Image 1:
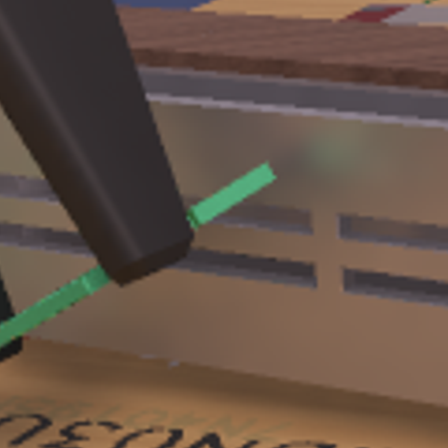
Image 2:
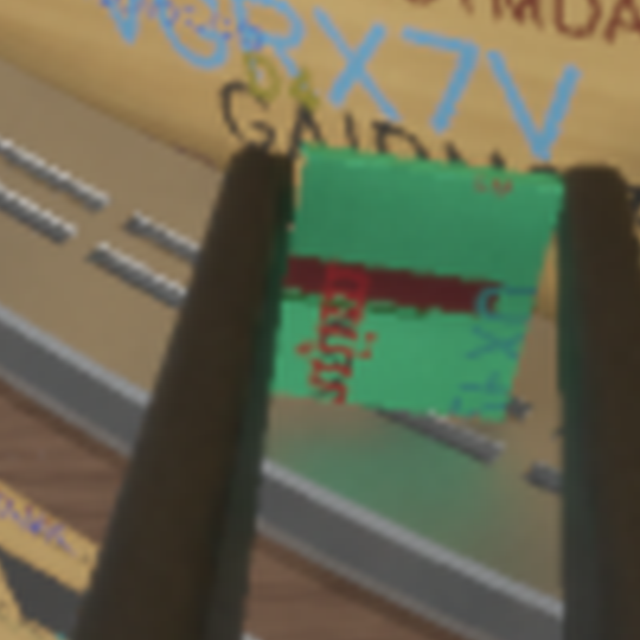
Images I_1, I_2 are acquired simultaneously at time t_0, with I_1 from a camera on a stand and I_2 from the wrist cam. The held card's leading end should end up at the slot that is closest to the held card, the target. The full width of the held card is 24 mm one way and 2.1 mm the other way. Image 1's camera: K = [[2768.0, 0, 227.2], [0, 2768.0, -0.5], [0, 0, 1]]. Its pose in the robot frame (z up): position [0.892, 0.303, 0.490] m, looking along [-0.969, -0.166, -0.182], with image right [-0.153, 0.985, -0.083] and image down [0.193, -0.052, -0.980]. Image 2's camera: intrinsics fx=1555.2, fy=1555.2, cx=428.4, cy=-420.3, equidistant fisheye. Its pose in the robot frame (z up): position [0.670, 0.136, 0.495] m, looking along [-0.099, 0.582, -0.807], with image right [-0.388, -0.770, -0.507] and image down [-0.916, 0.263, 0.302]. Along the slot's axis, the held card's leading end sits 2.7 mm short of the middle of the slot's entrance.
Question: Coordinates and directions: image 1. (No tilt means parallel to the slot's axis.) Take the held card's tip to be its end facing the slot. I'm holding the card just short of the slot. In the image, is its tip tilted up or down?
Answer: Up
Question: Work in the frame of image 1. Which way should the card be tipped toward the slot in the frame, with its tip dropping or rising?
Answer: dropping
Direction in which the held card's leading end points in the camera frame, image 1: [0.63, -0.34, 0.70]
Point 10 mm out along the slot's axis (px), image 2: (394, 349)
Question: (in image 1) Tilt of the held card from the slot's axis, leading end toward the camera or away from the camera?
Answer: Toward
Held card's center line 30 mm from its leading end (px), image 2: (431, 182)
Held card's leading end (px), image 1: (212, 205)
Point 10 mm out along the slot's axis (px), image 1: (174, 234)
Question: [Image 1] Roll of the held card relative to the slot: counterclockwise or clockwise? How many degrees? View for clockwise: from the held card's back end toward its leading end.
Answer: Counterclockwise, 29 degrees
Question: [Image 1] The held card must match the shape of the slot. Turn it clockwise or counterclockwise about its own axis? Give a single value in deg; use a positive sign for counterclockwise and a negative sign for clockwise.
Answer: -29
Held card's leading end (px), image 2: (385, 402)
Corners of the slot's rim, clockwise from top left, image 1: (146, 192), (309, 211), (311, 234), (148, 213)
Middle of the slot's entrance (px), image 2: (392, 407)
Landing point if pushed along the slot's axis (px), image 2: (385, 417)
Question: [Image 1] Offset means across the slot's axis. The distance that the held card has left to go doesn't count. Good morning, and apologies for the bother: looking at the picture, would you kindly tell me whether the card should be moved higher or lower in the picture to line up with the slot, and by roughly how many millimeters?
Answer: Lower, by 1.5 mm
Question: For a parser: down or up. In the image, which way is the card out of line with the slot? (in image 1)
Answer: up
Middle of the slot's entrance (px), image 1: (227, 212)
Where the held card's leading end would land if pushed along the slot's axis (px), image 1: (225, 200)
